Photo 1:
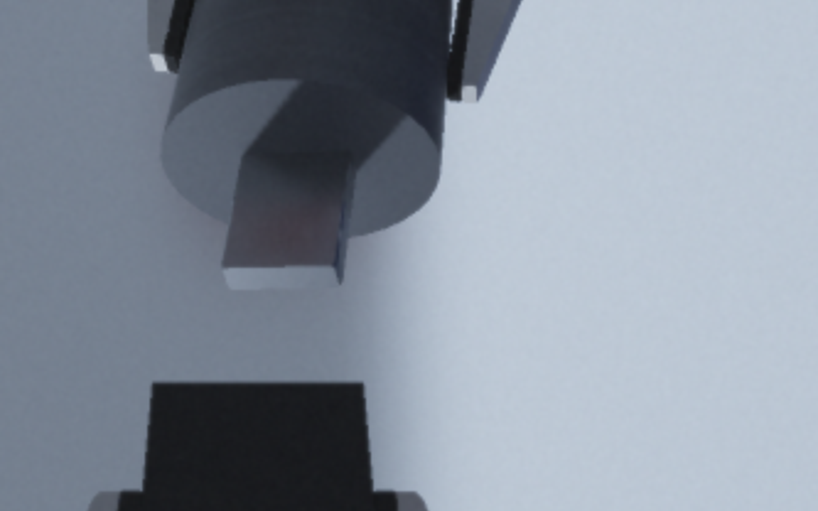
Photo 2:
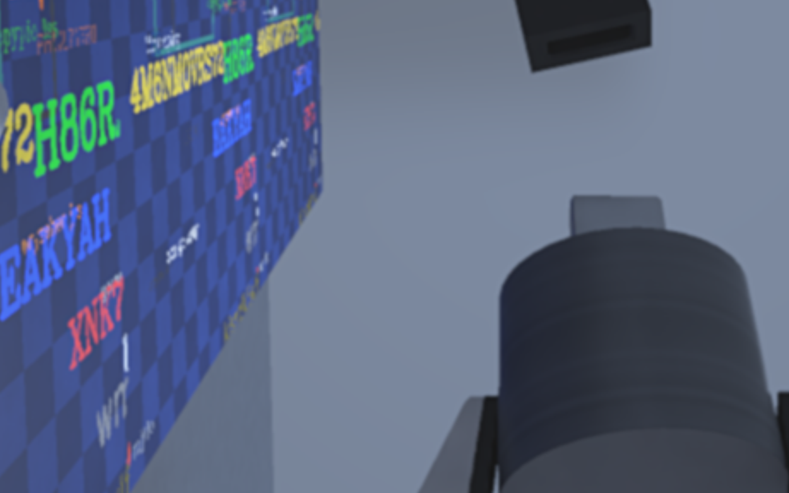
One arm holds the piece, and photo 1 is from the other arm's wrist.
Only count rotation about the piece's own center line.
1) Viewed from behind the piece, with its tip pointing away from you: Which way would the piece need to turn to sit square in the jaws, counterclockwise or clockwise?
counterclockwise

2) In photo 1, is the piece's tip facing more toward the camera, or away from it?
toward

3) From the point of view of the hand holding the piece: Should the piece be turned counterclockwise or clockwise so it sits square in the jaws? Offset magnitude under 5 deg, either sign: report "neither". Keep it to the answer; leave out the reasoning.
counterclockwise

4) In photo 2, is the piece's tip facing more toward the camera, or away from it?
away
